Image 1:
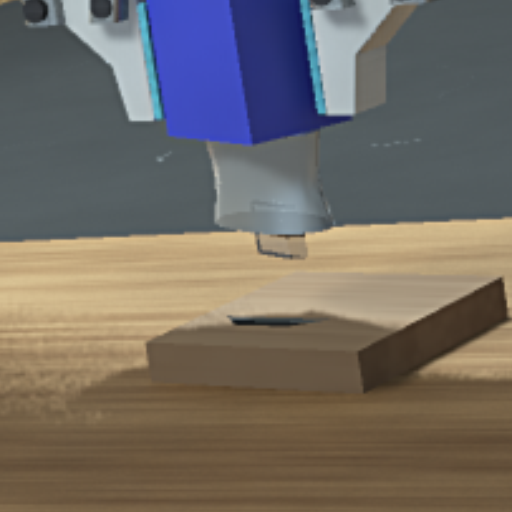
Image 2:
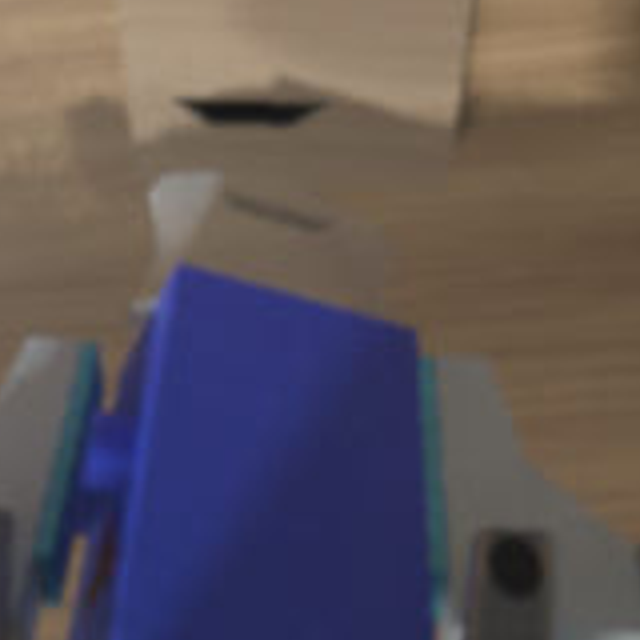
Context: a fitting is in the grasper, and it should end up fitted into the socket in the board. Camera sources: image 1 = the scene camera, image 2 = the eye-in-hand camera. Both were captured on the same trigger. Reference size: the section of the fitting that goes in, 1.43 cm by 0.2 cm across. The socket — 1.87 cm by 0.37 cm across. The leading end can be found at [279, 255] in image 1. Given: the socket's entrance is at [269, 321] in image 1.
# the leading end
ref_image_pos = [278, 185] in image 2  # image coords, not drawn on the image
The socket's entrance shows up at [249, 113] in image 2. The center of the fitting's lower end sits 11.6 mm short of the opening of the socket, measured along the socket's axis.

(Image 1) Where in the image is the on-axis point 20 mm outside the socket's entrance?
[250, 205]

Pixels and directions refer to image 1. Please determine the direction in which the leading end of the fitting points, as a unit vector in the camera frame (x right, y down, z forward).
[0.16, 0.98, 0.09]

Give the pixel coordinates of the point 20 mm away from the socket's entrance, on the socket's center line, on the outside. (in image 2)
[236, 243]

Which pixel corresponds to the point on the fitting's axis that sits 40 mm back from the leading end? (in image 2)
[251, 540]

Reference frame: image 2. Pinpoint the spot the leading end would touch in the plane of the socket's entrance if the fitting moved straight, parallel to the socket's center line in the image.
[282, 114]

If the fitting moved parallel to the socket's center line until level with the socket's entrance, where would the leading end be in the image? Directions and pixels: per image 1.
[290, 322]

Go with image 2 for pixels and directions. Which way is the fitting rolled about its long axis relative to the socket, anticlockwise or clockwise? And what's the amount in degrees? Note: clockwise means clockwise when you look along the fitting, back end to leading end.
Clockwise, 21°

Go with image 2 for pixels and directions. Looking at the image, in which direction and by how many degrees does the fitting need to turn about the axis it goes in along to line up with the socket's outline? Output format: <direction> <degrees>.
counterclockwise 21

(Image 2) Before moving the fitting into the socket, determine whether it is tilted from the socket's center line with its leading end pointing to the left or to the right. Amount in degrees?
0°

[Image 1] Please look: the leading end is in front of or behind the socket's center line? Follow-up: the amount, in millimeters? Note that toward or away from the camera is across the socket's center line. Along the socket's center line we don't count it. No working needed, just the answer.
In front, 2.7 mm

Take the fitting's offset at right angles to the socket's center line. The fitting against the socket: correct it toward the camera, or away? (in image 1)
away
